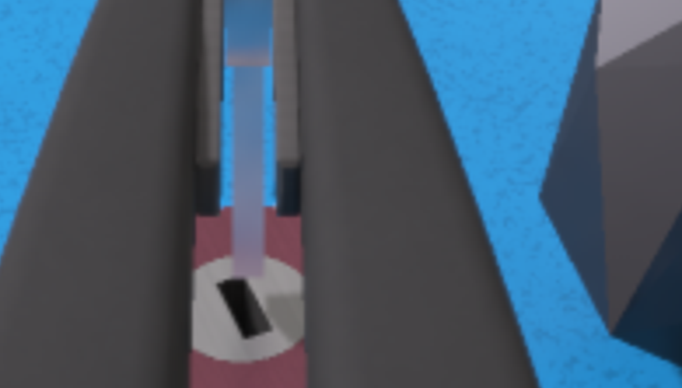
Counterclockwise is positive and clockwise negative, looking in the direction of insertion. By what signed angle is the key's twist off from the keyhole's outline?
-21°
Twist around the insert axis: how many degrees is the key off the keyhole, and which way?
21°, clockwise
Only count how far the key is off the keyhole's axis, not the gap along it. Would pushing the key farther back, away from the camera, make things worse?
Yes
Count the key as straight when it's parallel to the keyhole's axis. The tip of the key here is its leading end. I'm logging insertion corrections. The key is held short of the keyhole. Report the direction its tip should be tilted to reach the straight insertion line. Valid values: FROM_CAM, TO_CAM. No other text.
TO_CAM
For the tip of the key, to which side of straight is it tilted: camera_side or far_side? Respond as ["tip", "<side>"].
["tip", "far_side"]
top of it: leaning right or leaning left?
right
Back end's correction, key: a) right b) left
b
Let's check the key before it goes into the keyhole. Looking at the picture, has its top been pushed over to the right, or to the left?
Right
